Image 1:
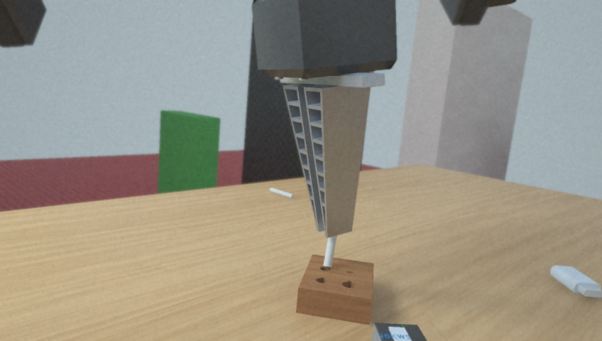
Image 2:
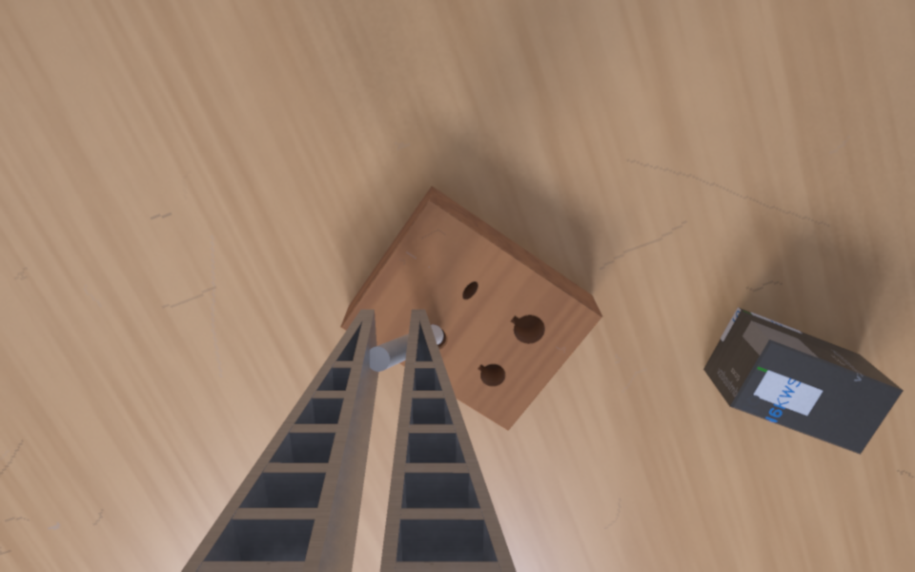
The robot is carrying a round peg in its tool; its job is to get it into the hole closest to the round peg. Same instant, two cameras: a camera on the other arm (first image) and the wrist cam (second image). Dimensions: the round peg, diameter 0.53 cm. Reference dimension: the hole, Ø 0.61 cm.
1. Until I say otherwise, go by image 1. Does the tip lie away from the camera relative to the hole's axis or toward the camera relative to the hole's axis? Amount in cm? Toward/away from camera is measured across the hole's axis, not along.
Away, 0.10 cm
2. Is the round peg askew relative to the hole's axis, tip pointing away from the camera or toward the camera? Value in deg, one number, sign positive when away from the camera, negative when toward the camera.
-22
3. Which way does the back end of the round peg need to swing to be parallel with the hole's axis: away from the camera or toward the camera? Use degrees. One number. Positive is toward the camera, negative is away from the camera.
+22
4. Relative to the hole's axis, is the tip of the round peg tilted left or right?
Left
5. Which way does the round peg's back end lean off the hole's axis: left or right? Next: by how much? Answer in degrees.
Right, 4°
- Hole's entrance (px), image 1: (325, 268)
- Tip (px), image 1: (327, 266)
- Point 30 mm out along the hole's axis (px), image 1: (330, 222)
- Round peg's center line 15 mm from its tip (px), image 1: (331, 242)
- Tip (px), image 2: (433, 334)
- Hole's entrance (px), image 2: (434, 338)
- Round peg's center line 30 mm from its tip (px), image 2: (389, 354)
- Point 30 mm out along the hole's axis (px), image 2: (430, 393)
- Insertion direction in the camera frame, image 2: [0.00, -0.34, 0.94]
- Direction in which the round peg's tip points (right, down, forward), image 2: [0.29, -0.08, 0.95]
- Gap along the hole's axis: 0.12 cm
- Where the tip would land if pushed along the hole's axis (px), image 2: (433, 333)
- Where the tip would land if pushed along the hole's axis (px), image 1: (327, 268)
